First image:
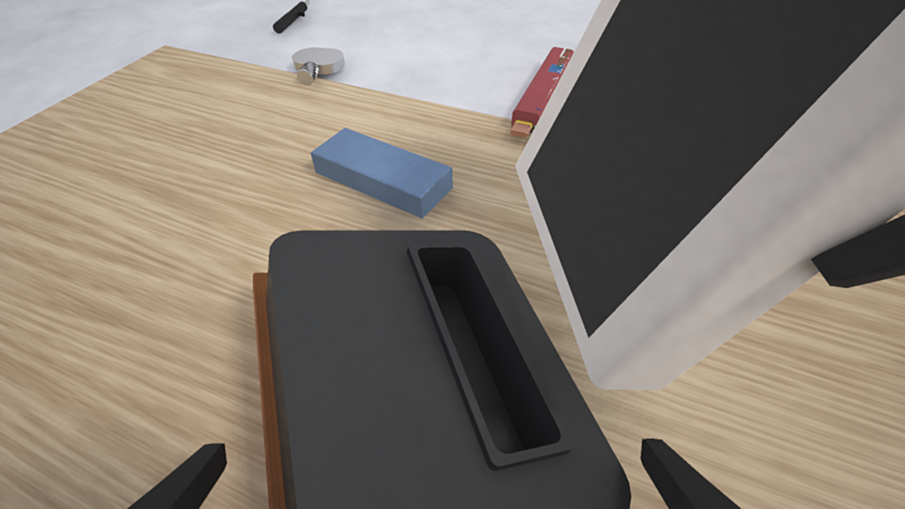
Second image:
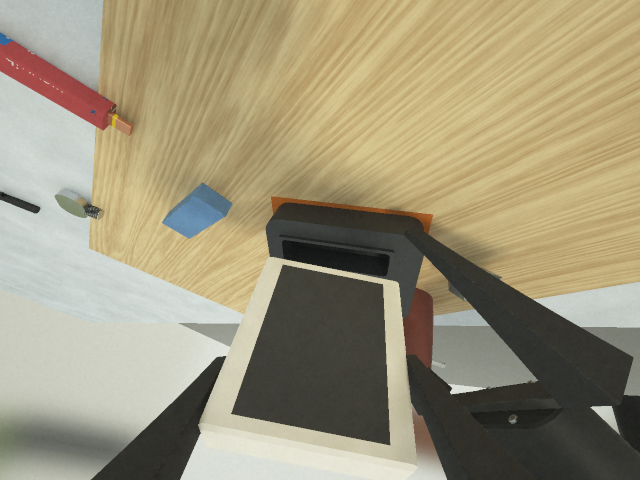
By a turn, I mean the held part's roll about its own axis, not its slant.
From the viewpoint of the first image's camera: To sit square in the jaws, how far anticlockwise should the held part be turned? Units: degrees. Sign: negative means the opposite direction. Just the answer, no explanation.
9
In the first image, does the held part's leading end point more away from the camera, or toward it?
away
